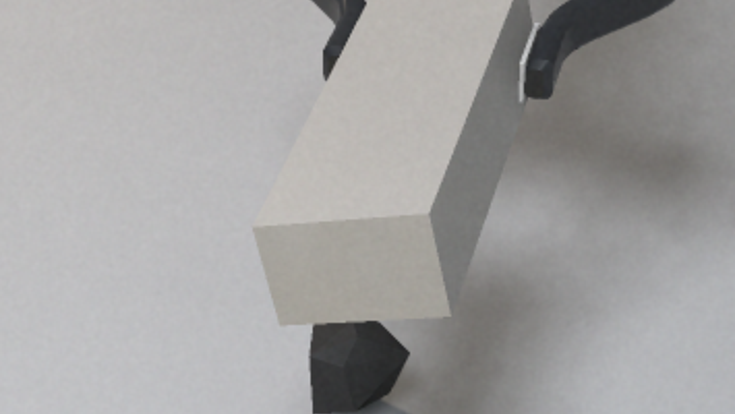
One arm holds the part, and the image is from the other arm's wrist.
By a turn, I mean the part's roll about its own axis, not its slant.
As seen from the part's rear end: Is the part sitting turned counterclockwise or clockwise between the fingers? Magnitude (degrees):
clockwise, 11 degrees
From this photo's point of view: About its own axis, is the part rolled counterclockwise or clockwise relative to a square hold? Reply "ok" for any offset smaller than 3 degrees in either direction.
counterclockwise
